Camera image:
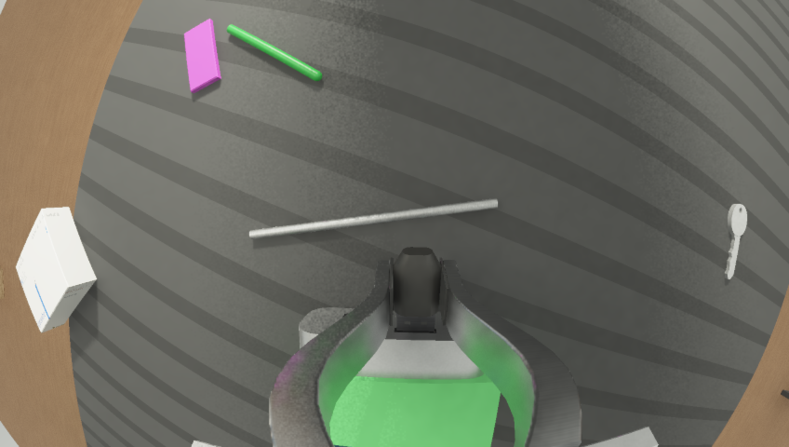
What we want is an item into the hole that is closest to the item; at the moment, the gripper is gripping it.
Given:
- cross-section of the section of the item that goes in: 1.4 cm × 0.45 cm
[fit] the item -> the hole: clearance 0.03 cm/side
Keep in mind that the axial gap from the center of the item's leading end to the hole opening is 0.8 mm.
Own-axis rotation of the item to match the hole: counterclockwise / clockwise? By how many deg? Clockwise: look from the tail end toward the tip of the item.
0.0°
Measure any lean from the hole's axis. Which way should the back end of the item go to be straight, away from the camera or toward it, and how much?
Away from the camera, 18.8 degrees.
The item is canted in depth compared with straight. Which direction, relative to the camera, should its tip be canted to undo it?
Toward the camera
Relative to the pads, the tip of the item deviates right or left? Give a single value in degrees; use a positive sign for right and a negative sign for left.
0.2
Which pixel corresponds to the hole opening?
(415, 329)
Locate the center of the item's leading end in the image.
(415, 327)
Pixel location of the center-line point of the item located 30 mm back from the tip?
(417, 259)
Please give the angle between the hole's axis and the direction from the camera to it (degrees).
67.3°
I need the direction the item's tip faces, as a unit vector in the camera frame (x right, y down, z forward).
[0.00, 0.93, 0.38]
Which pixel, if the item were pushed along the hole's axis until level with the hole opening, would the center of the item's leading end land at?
(415, 329)
